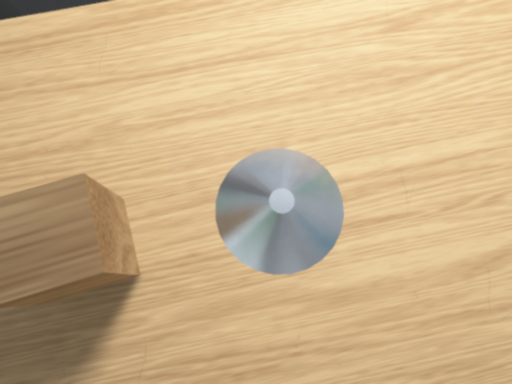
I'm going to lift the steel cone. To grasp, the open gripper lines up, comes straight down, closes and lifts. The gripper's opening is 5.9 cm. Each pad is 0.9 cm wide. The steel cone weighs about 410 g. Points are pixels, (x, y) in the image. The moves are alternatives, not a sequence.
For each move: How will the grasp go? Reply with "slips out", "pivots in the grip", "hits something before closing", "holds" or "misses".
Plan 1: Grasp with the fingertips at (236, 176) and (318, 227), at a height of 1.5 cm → slips out
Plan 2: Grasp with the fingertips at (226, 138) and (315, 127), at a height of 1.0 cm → misses
